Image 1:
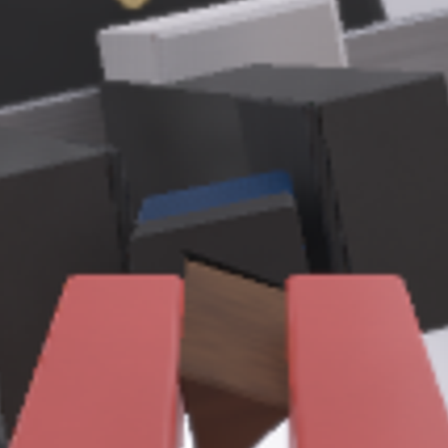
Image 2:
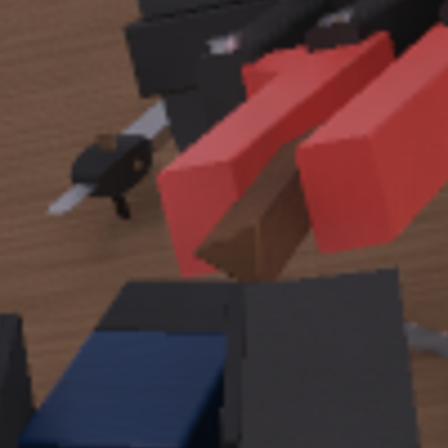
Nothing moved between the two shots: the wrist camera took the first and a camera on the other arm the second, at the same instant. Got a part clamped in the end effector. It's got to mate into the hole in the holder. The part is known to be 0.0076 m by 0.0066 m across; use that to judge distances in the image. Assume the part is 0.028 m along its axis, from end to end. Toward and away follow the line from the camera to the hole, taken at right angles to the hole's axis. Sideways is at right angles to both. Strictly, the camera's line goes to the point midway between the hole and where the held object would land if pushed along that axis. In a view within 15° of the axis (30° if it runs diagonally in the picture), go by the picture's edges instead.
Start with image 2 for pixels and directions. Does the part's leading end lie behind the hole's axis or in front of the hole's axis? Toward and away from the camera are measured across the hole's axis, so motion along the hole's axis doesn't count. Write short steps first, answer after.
Tip at (237, 258), hole at (205, 343)
Gap along the axis ≈ 12.0 mm
Pushed straight in, it lands at (196, 326)
Its miss has a component of 10.0 px toward the viewer
Scale that way ≈ 10.0 px/mm
Offset = 10.0 / 10.0 = 1.0 mm
Answer: in front

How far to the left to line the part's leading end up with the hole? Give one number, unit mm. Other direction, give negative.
-1.4

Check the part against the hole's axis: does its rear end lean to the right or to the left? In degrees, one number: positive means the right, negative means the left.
3

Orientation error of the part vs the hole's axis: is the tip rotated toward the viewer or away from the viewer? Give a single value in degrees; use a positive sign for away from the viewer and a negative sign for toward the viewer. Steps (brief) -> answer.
Tip at (237, 258)
10 mm back along its center line: (270, 214)
If it were straight, that would be at (267, 207)
The difference has a component of 4.7 px away from the viewer
At about 9.16 px/mm, that's 4.7 / 9.16 = 0.5 mm
Its rear end leans asin(0.5 / 10) = 3° that way, so its tip points toward the viewer
Answer: -3
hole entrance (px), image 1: (226, 302)
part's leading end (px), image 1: (229, 306)
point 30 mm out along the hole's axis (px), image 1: (222, 385)
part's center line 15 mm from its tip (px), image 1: (227, 365)
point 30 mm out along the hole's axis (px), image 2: (298, 185)
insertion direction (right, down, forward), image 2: [-0.15, 0.30, -0.94]
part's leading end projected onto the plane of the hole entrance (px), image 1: (230, 278)

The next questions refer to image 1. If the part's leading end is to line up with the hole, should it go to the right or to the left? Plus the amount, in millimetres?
left, 0.3 mm
